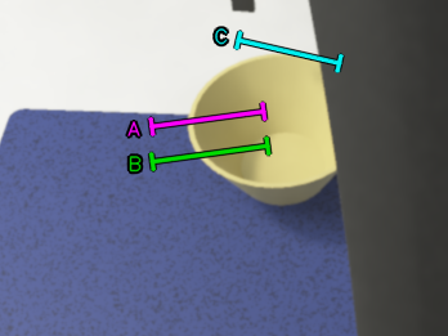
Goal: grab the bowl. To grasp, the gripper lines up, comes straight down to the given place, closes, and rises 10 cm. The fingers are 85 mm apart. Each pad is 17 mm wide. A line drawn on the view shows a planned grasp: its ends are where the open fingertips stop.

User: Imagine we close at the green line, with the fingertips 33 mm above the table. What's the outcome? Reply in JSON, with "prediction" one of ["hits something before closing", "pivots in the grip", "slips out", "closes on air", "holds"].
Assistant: {"prediction": "pivots in the grip"}
